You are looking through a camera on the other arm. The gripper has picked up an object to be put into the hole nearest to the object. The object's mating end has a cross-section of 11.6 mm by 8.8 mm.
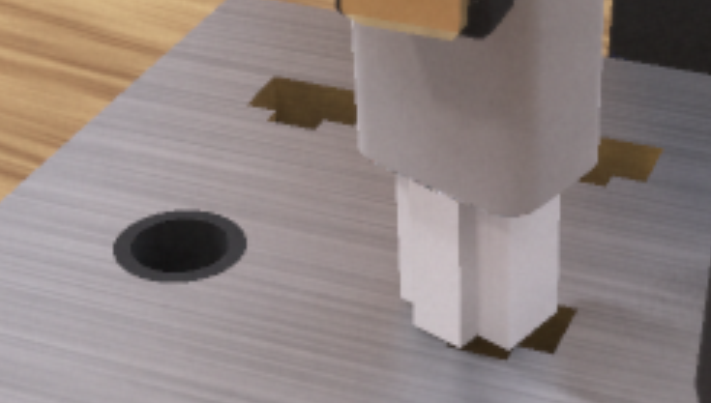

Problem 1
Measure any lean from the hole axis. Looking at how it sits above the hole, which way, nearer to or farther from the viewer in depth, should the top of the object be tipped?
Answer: Away from the viewer

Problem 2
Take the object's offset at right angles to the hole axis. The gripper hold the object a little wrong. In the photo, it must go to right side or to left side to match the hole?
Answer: Right side

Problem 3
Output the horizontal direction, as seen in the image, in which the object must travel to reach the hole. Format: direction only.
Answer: right

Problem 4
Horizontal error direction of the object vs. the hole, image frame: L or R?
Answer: L

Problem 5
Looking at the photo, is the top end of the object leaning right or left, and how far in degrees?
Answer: Left, 2°

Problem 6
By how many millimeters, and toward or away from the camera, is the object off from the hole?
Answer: 0.7 mm away from the camera.

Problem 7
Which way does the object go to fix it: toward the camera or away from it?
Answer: Toward the camera, 0.7 mm.

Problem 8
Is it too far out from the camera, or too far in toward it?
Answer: Too far out from the camera, 0.7 mm.

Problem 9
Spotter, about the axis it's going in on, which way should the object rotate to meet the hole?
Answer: Counterclockwise

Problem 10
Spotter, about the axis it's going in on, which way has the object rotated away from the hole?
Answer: Clockwise

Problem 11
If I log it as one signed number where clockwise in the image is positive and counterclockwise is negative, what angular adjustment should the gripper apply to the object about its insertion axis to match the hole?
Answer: -19°
